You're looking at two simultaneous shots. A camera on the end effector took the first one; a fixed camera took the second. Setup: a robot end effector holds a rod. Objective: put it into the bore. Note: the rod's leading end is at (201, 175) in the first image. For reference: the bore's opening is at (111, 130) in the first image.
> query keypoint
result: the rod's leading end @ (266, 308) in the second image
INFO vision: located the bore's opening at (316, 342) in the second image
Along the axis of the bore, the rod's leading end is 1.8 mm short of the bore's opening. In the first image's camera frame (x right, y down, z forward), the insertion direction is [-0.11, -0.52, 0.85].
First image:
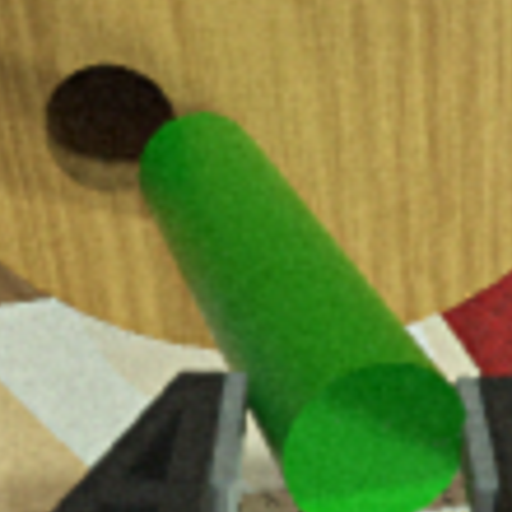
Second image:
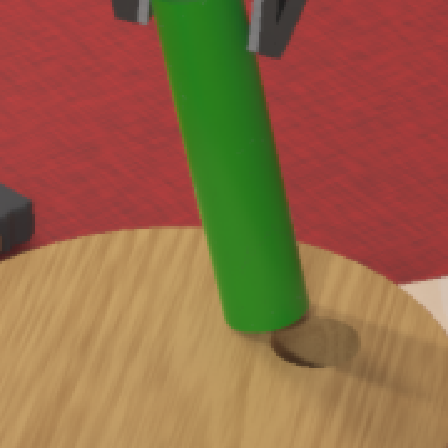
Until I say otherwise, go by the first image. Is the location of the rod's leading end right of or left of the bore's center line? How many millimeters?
right, 11.9 mm
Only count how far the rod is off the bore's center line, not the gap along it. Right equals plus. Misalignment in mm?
11.9 mm
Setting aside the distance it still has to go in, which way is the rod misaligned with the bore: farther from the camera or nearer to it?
Farther
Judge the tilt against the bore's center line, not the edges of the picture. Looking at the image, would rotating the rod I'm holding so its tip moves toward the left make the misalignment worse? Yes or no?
Yes
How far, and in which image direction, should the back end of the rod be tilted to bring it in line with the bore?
11° to the left
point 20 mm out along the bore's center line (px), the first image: (103, 185)
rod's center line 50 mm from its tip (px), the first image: (309, 343)
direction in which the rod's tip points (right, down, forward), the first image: [-0.30, -0.50, 0.82]
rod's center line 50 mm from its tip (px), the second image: (215, 80)
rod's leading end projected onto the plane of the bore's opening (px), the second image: (266, 316)
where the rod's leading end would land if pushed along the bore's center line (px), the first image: (201, 170)
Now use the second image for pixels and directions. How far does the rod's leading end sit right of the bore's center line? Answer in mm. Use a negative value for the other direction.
-9.4
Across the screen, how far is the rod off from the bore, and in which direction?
9.4 mm to the left
